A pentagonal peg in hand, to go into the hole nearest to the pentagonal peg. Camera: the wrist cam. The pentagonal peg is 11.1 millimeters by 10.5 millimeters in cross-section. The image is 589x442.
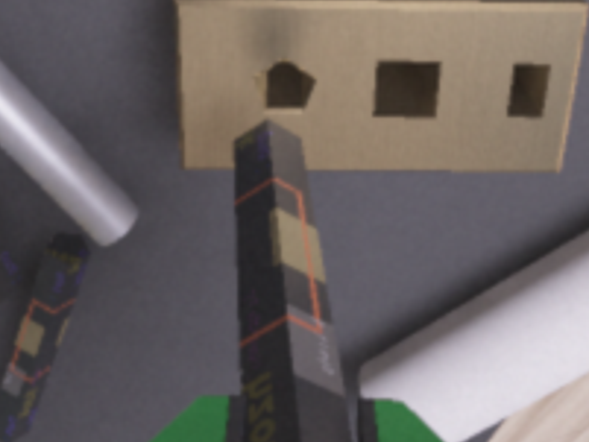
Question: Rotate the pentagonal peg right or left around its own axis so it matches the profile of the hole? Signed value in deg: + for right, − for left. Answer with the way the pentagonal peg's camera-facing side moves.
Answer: 0.0
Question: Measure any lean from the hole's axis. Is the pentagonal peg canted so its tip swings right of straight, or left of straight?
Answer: Left
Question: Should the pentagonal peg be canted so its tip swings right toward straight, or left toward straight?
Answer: Right
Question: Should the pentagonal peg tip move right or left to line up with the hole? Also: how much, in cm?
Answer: right, 0.27 cm
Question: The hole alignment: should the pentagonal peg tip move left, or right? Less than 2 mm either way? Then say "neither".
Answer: right
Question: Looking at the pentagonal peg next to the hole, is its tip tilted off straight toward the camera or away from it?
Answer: Its tip is tilted off toward the camera.
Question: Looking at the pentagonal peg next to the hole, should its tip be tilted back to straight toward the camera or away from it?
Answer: Its tip should be tilted back away from the camera.
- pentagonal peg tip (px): (267, 148)
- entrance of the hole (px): (284, 88)
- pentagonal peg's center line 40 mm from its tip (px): (287, 357)
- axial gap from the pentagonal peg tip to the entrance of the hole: 1.85 cm
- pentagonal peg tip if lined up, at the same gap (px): (283, 144)
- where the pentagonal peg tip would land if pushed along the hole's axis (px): (269, 91)
